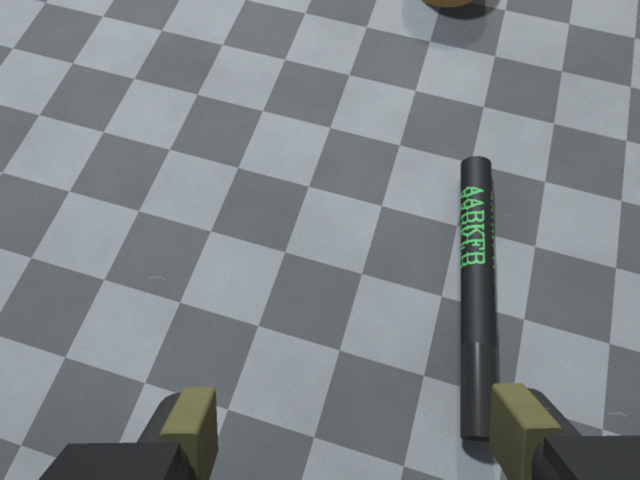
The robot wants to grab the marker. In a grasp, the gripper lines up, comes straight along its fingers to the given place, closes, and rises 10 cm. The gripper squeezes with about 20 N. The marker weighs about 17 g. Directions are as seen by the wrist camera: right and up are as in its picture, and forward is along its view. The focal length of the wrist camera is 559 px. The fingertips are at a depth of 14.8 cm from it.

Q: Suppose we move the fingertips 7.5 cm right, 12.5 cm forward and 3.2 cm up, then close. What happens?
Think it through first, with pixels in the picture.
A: Open fingertips: (417, 270) and (565, 269)
Their height above the table: 0.9 cm
Way in: clear.
The fingers overlap it by 1.4 cm from their tips.
Width at the pads: 1.6 cm
Once gripped, the pads press on it about 10° from head-on.
Weight: about 17 g
Center of mass: (477, 287)
The pads can hold that.
Answer: It's held firmly, and lifts cleanly.
